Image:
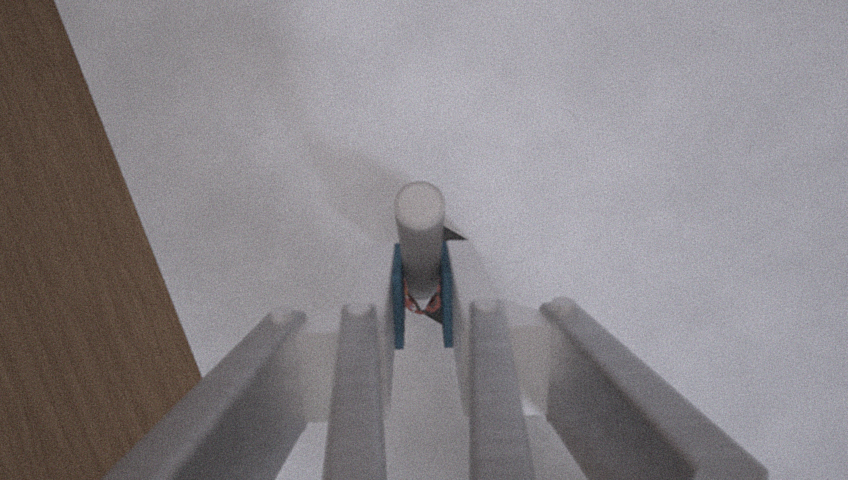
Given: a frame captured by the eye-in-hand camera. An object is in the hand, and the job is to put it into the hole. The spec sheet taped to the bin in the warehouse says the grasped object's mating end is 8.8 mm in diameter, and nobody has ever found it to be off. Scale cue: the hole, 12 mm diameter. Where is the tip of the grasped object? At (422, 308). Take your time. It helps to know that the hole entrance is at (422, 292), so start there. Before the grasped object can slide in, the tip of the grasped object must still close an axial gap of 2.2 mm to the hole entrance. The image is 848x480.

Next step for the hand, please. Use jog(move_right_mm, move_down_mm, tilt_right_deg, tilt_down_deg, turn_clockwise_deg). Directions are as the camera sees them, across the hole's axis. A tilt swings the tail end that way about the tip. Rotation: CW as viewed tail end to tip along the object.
jog(-0.4, -6.0, -3, 21, 0)
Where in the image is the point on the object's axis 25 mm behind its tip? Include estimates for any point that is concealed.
(422, 295)
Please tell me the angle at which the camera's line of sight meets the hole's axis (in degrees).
10
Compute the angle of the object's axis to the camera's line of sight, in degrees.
10
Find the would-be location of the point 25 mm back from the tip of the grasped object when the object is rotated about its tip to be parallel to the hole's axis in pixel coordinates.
(418, 321)
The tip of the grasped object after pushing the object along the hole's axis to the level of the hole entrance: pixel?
(423, 306)
